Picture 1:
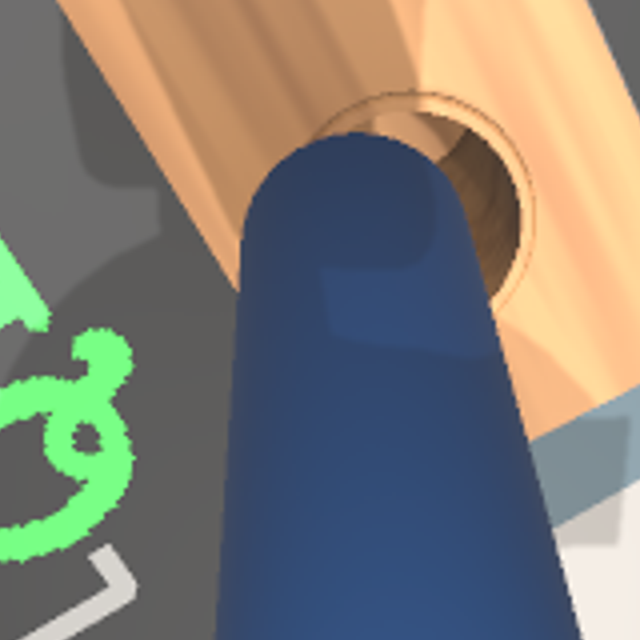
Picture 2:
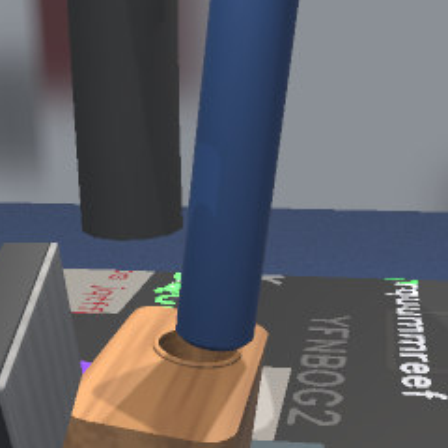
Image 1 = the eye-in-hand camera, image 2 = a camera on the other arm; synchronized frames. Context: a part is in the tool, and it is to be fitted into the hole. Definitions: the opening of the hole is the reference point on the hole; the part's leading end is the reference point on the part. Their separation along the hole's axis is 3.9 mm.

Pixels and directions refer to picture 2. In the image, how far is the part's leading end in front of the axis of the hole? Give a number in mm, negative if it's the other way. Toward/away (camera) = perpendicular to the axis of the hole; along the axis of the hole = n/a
3.0
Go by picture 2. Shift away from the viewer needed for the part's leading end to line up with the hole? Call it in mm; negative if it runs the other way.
3.0
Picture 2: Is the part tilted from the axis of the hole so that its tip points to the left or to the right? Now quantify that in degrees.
right, 0.7 degrees
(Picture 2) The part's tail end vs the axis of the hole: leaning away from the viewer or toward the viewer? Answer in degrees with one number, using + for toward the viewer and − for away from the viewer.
-0.6
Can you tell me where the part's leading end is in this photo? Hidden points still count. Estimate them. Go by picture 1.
(354, 245)
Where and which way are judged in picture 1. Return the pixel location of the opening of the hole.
(407, 229)
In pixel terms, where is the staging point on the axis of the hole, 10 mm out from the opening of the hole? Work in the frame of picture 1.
(412, 265)
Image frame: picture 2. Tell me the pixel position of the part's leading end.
(214, 337)
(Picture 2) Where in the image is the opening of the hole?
(198, 344)
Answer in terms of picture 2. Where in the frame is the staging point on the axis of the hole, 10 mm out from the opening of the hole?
(202, 310)
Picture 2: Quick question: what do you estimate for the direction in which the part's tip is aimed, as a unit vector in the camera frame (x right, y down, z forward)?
[-0.13, 0.95, 0.28]
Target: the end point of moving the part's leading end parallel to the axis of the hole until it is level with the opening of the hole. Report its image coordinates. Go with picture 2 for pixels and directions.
(212, 351)
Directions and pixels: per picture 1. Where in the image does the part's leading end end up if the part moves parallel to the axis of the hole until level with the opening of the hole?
(353, 231)
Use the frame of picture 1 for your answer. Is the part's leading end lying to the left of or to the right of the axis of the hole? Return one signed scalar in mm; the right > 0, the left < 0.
-5.0
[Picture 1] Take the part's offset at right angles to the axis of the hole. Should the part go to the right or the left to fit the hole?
It should go to the right.
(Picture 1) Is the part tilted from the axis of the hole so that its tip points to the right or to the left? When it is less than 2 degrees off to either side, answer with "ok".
ok
